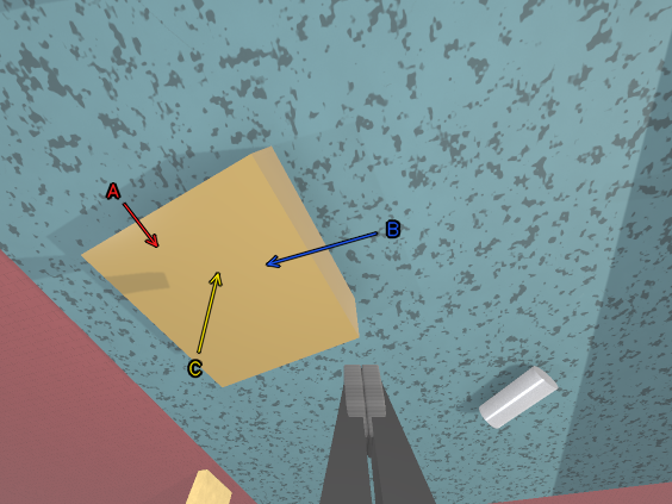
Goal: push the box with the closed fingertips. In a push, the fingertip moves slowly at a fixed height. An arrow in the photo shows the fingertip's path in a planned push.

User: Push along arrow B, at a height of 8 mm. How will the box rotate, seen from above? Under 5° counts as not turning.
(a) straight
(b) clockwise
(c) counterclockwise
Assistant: a
